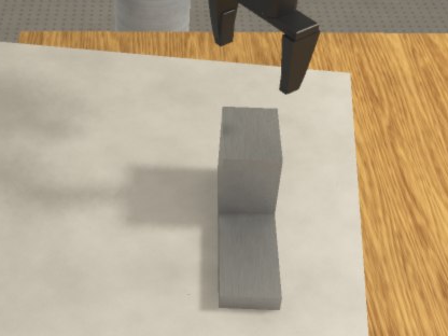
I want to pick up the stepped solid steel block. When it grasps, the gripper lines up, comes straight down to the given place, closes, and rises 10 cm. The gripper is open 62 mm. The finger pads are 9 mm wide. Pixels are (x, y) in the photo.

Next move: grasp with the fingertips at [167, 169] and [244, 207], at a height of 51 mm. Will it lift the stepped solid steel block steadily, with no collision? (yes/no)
no
